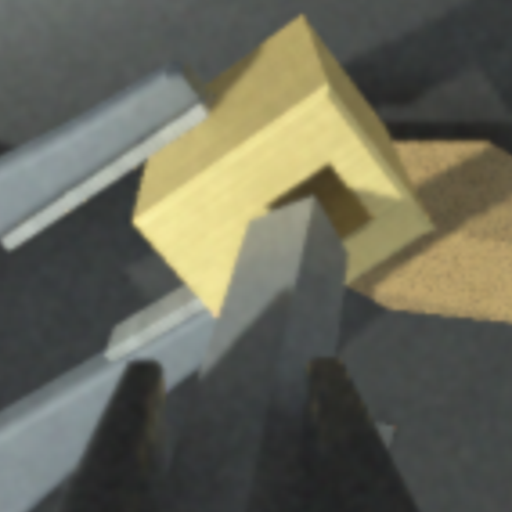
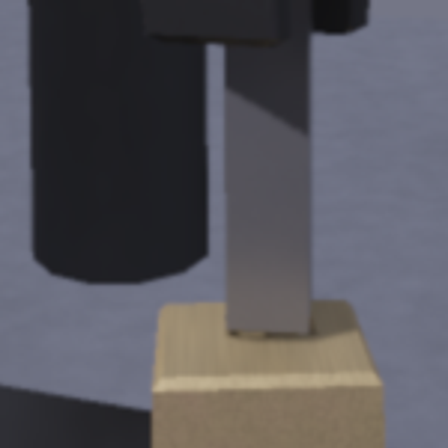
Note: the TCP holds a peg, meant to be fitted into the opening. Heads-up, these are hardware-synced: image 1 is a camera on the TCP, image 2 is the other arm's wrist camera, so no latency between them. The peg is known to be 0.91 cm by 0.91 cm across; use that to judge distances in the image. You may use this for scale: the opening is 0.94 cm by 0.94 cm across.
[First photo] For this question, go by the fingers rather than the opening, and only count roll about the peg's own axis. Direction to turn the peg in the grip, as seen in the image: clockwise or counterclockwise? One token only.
clockwise
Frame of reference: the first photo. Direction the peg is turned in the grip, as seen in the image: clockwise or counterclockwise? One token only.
counterclockwise
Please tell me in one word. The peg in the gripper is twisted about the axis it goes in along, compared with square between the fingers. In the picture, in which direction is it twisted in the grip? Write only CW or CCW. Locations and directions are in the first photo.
CCW
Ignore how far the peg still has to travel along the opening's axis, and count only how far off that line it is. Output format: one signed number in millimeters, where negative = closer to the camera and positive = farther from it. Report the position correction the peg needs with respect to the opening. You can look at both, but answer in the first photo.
-1.4
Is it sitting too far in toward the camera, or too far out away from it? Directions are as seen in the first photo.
Too far out away from it
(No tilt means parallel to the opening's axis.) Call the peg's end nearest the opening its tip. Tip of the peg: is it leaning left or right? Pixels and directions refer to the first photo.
Right.
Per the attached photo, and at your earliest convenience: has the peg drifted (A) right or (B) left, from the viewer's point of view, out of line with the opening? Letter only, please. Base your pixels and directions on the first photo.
B
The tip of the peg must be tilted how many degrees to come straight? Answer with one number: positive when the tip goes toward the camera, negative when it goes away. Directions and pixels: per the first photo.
-6.8°
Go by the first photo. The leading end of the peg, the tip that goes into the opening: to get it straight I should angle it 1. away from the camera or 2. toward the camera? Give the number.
1
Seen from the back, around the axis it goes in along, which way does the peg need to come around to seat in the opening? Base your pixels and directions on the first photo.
Counterclockwise
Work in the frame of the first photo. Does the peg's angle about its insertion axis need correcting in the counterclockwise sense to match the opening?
Yes.
